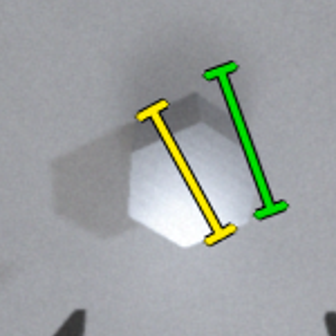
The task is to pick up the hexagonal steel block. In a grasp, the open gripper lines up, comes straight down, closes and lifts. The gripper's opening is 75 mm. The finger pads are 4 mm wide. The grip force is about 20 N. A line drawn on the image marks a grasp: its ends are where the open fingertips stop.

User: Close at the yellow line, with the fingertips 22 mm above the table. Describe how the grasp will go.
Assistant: It's held firmly, and lifts cleanly.
